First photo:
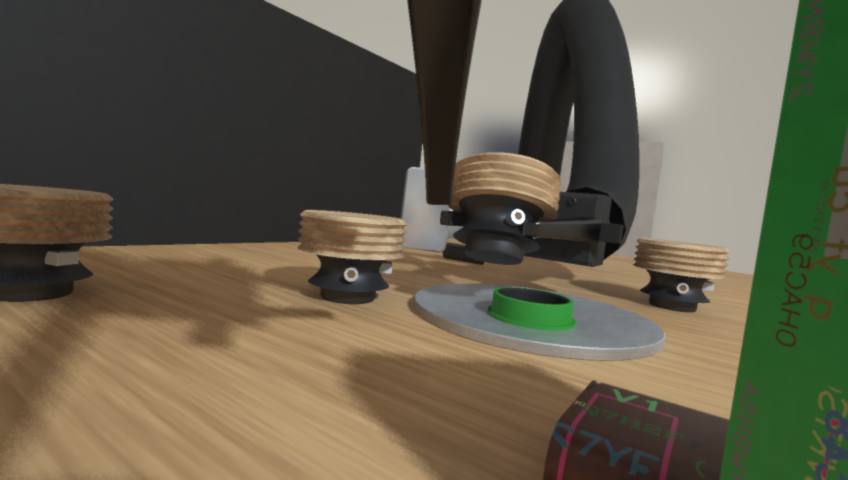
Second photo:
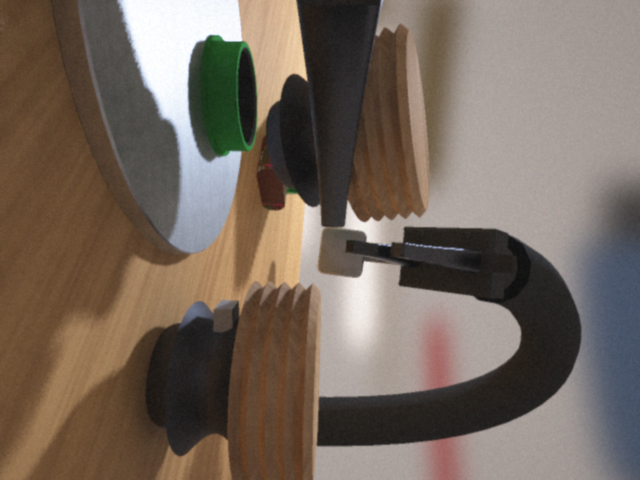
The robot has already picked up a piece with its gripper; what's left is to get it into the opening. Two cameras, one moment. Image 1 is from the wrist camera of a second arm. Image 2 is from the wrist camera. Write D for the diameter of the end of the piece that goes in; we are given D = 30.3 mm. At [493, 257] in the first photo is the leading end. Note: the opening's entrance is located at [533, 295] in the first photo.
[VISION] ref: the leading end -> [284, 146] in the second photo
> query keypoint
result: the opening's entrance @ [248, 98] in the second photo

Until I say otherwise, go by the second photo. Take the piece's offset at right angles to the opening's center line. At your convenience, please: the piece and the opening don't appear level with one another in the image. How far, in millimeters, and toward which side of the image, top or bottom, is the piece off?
Toward the bottom, 16.3 mm
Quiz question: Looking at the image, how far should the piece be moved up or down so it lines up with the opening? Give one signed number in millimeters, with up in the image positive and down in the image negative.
+16.3 mm
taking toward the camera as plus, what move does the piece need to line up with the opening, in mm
-15.3 mm
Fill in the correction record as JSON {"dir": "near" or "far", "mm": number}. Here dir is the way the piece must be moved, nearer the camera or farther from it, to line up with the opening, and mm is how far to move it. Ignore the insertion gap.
{"dir": "far", "mm": 15.3}
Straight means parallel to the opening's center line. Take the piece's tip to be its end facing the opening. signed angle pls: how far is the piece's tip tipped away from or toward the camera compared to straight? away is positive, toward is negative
+16°
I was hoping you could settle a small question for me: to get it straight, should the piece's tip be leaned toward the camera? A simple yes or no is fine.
Yes
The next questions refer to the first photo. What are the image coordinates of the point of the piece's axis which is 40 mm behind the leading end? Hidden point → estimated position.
[504, 185]
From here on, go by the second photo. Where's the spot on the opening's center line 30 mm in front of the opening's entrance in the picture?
[328, 99]
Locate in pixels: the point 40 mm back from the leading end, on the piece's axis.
[400, 127]
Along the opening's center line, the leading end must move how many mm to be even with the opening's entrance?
15.5 mm
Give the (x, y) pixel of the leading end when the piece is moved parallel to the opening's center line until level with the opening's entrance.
[240, 145]
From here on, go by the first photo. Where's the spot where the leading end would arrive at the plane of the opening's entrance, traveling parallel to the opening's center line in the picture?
[489, 287]
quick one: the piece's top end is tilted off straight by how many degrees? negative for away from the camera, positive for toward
-19°
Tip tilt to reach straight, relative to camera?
19° away from the camera.
